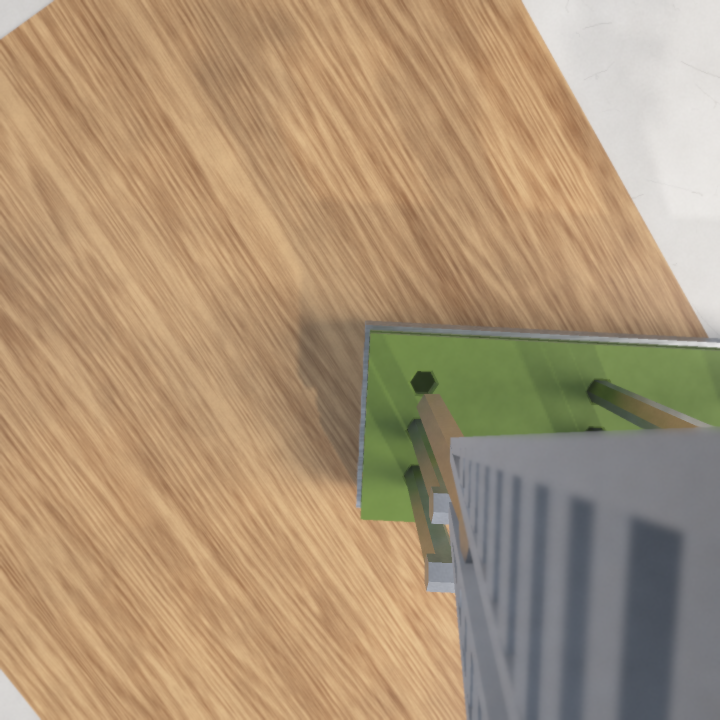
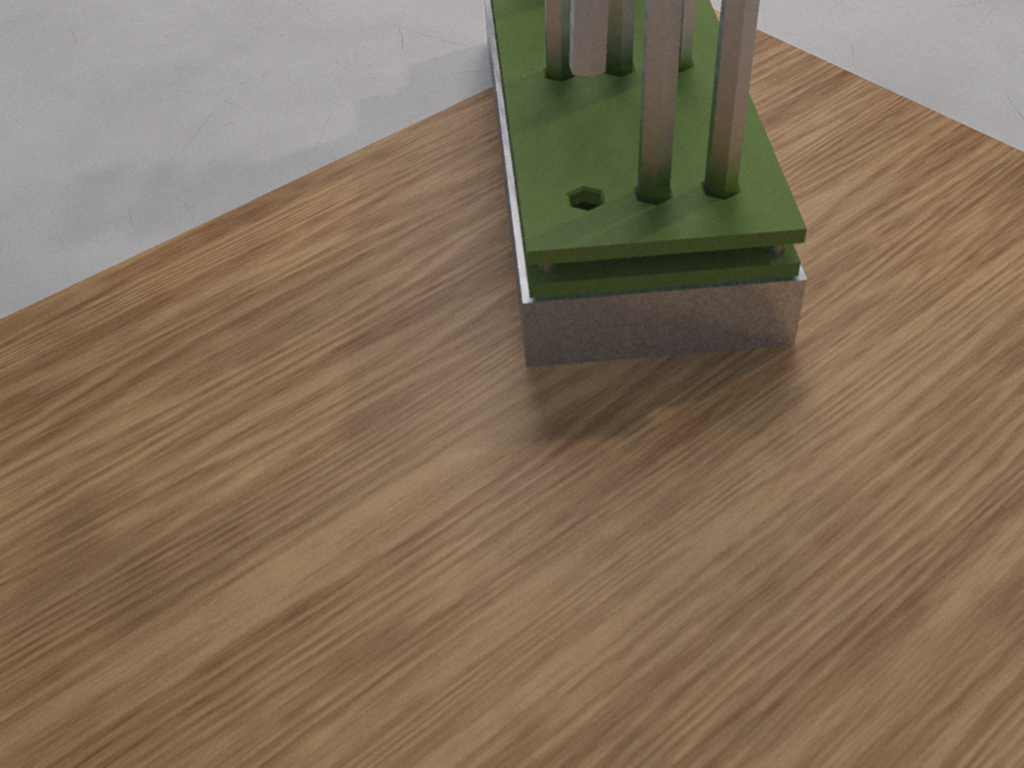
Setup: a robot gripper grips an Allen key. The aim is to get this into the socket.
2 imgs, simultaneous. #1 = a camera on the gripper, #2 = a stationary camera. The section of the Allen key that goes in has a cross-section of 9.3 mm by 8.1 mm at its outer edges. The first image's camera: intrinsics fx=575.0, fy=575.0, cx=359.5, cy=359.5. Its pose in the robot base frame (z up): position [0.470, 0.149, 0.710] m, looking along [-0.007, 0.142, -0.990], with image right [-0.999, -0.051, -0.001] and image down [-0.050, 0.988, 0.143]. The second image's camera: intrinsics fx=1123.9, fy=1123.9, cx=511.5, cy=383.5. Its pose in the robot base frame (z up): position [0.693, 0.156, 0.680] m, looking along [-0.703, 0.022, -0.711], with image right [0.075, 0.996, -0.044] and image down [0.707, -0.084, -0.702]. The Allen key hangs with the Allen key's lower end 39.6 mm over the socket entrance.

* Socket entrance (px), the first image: (423, 383)
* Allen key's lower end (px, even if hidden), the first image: (431, 406)
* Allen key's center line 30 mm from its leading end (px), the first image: (445, 435)
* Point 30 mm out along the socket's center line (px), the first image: (433, 400)
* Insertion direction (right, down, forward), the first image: [0.00, -0.14, 0.99]
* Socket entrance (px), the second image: (585, 198)
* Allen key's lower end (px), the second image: (587, 70)
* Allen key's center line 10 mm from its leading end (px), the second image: (588, 32)
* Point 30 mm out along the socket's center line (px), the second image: (586, 100)
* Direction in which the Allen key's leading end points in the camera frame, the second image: [0.01, 0.70, 0.71]
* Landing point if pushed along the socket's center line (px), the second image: (586, 202)
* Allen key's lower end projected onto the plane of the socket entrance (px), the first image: (418, 382)
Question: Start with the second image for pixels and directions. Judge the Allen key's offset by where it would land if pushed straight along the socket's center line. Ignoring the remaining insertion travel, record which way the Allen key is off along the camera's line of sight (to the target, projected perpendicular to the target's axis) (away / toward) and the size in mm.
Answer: Toward, 2 mm
